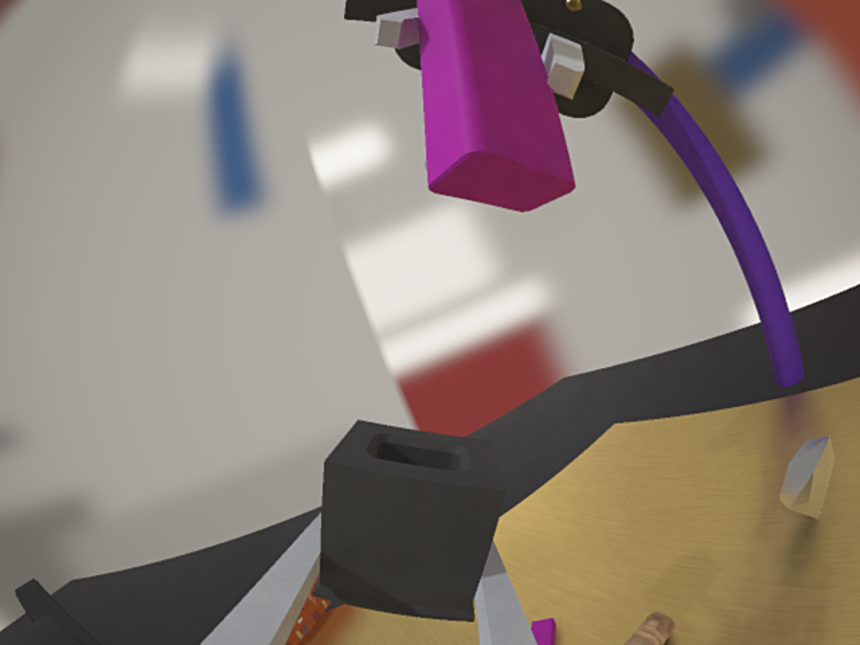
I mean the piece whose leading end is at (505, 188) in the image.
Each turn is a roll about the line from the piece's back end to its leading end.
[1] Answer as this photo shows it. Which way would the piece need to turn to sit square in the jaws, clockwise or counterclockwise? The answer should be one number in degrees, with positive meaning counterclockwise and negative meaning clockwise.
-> 28

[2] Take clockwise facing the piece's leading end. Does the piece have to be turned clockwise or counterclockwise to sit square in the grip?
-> Counterclockwise

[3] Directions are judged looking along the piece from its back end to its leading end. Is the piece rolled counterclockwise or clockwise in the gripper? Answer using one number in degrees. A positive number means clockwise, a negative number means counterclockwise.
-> -28

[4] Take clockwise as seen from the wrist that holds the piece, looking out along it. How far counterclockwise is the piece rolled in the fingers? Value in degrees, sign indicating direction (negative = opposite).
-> 28
